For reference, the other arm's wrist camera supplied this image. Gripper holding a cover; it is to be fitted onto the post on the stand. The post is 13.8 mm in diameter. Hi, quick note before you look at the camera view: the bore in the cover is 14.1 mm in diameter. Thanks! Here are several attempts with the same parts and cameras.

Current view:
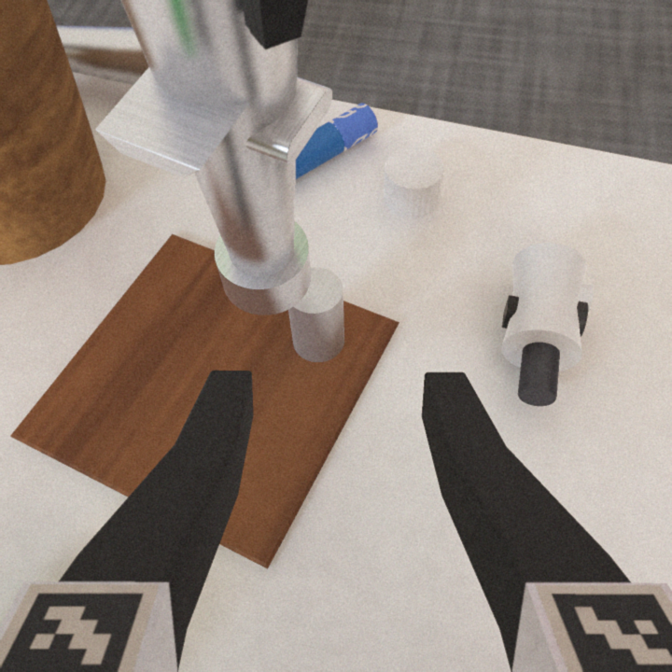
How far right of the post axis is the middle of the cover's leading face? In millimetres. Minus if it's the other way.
-10.4

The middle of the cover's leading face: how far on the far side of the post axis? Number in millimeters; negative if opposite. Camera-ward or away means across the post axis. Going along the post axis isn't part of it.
-4.0

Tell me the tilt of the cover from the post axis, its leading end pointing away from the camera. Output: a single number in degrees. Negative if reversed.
5

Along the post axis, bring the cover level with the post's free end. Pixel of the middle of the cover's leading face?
(272,308)

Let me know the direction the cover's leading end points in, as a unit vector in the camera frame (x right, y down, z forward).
[0.02, 0.47, 0.88]

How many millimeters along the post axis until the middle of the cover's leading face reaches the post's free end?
12.1 mm

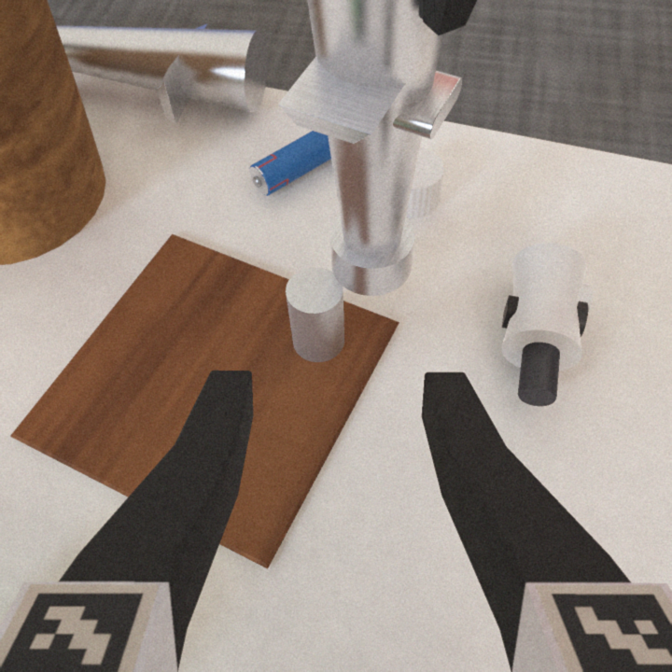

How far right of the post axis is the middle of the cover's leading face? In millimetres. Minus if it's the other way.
14.0

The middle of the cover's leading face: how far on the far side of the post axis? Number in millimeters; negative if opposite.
7.2

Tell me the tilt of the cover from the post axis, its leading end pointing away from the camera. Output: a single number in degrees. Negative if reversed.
0

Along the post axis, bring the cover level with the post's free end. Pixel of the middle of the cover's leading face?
(371,264)

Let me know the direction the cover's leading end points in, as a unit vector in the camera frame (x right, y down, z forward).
[0.03, 0.54, 0.84]

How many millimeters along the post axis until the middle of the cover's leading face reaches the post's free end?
0.1 mm

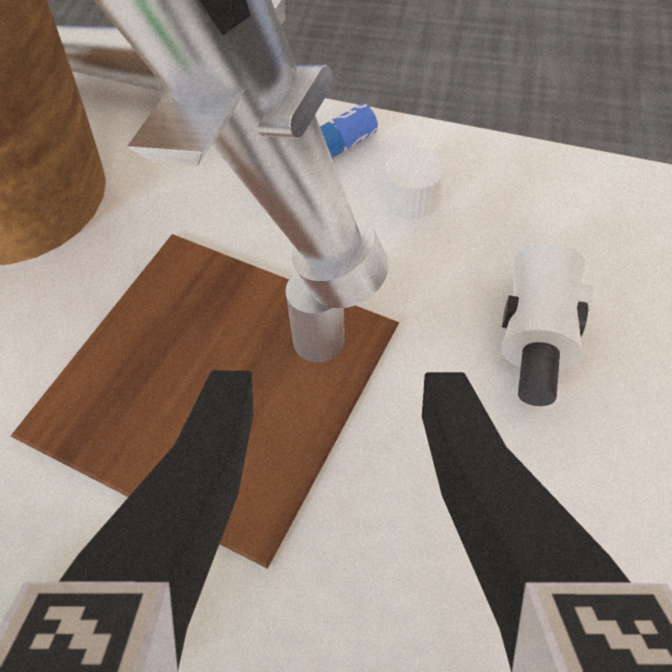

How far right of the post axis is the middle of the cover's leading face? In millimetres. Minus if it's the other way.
8.4

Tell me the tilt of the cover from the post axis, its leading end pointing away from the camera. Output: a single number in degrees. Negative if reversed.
-2

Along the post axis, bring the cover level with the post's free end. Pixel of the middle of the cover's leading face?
(349,288)

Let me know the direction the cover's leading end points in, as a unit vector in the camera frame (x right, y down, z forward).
[0.36, 0.53, 0.77]

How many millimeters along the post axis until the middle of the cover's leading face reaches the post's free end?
5.5 mm

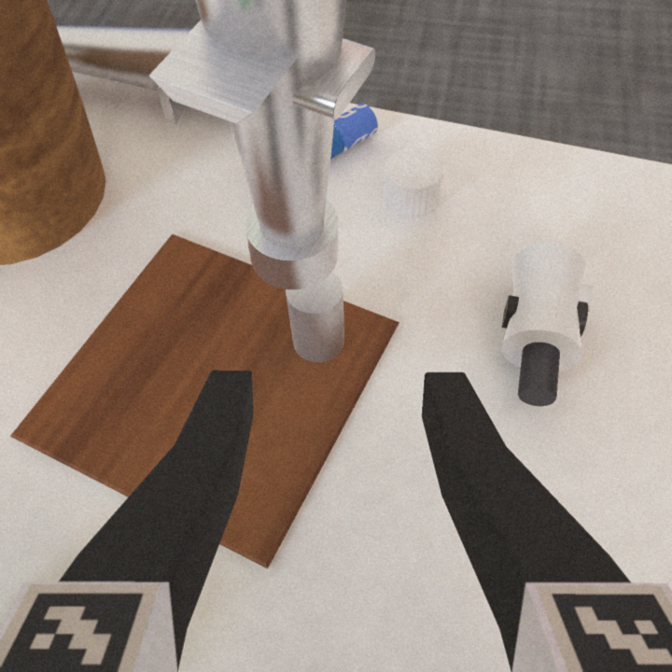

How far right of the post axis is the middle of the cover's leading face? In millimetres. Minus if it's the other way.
-3.8

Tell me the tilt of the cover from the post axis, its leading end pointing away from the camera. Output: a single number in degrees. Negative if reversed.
2

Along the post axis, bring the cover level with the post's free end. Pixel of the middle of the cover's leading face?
(298,291)

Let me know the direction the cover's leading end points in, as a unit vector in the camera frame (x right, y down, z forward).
[0.00, 0.51, 0.86]

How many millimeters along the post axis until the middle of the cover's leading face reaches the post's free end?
14.0 mm

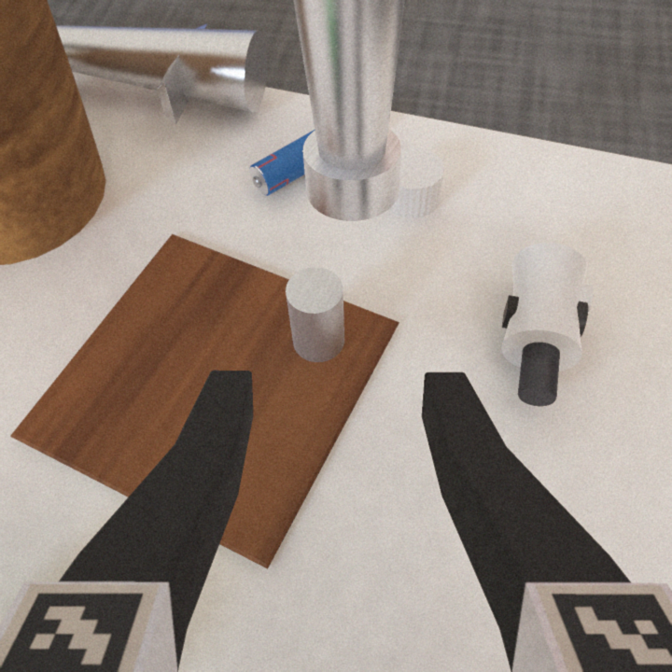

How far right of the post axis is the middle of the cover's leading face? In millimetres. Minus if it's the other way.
9.7

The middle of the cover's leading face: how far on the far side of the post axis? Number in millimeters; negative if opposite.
5.6

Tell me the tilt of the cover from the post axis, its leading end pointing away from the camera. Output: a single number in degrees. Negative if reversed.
-5

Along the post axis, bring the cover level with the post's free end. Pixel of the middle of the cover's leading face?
(353,269)

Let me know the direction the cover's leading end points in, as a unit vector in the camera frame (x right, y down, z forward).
[0.03, 0.62, 0.79]

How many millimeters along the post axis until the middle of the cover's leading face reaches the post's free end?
27.1 mm
